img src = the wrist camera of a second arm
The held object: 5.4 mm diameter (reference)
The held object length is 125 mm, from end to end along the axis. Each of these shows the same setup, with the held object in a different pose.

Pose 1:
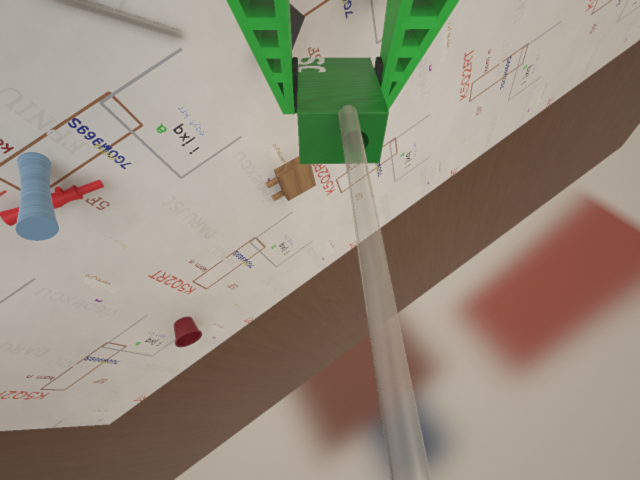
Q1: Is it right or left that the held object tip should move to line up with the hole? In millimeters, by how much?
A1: 0.8 mm right
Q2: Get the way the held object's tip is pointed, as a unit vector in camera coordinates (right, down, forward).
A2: [-0.04, -0.80, 0.60]

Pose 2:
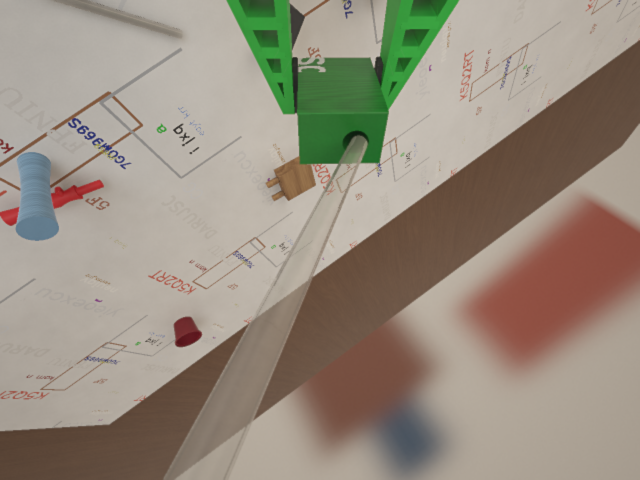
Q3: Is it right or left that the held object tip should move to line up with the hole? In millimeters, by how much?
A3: 1.0 mm left
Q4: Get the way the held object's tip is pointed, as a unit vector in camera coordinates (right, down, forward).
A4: [0.27, -0.55, 0.79]

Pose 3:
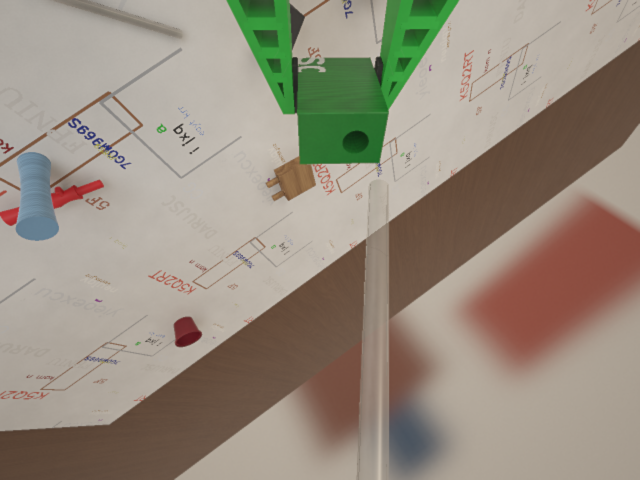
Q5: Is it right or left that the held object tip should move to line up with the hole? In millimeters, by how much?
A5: 4.1 mm left
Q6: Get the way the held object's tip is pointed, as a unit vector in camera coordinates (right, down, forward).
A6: [0.11, -0.85, 0.51]

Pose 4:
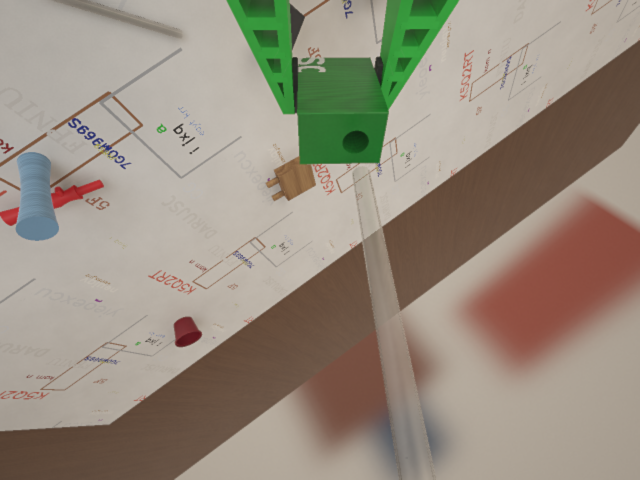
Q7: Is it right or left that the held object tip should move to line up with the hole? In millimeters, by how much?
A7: 0.1 mm right
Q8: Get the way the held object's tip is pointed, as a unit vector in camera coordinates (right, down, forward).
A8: [-0.03, -0.75, 0.66]

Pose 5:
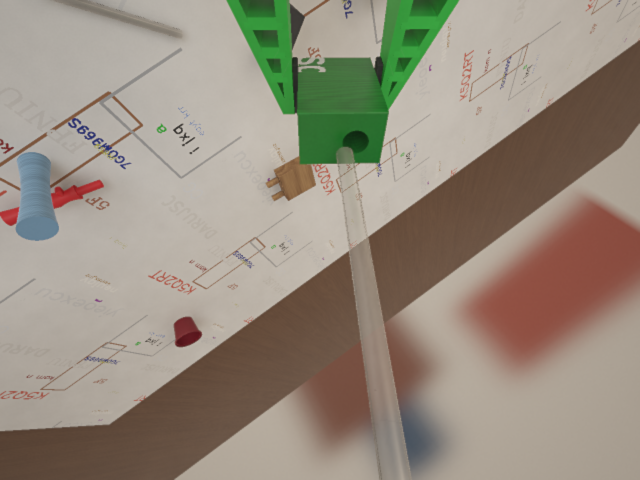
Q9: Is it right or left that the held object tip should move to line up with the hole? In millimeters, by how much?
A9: 4.1 mm right
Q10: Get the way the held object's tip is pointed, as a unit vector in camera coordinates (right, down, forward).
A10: [-0.06, -0.81, 0.59]

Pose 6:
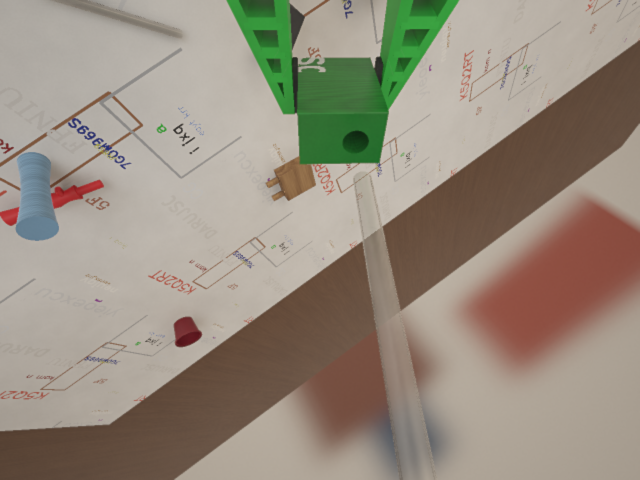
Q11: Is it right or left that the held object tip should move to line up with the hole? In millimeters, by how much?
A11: 0.0 mm
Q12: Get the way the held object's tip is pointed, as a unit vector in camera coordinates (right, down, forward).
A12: [-0.03, -0.75, 0.66]

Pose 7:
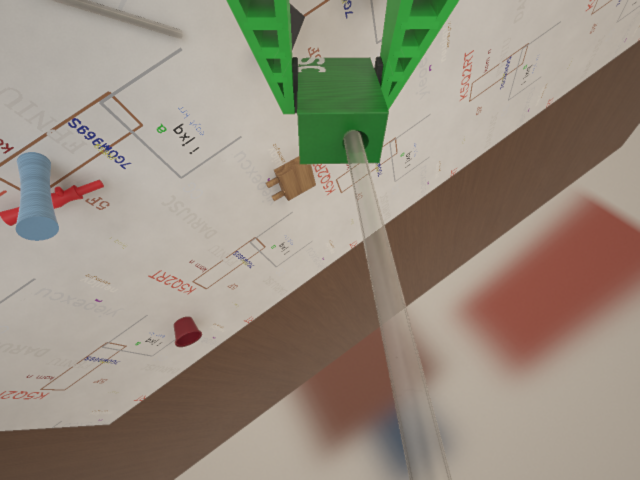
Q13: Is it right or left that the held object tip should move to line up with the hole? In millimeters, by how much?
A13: 0.8 mm right
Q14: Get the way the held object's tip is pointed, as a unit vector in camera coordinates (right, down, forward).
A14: [-0.05, -0.73, 0.68]

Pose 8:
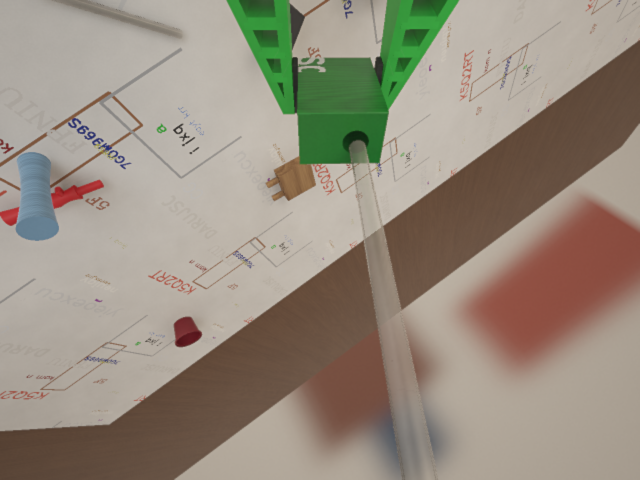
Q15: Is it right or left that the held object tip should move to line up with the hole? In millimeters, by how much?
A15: 0.3 mm left
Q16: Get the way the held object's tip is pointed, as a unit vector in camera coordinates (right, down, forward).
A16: [-0.03, -0.76, 0.65]
